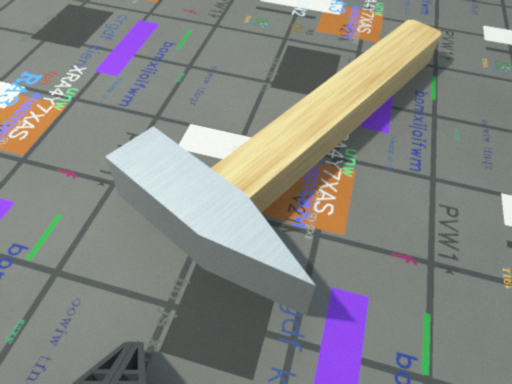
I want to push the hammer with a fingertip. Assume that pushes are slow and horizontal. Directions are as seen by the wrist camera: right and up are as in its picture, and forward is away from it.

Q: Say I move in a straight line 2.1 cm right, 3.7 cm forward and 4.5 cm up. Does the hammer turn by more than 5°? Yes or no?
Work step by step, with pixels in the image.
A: The push goes from (134, 351) to (206, 218).
In the image, it goes mostly up.
The center of mass is at (215, 196). Projected to the push's height, it's at (216, 207).
The push's line passes through the center of mass.
Pushing up, through the center of mass, slides it with almost no turn.
Answer: No

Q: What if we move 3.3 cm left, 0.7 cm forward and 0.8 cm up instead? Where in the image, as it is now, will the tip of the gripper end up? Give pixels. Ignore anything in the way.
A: (50, 323)

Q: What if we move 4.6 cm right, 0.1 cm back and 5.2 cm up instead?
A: (264, 203)
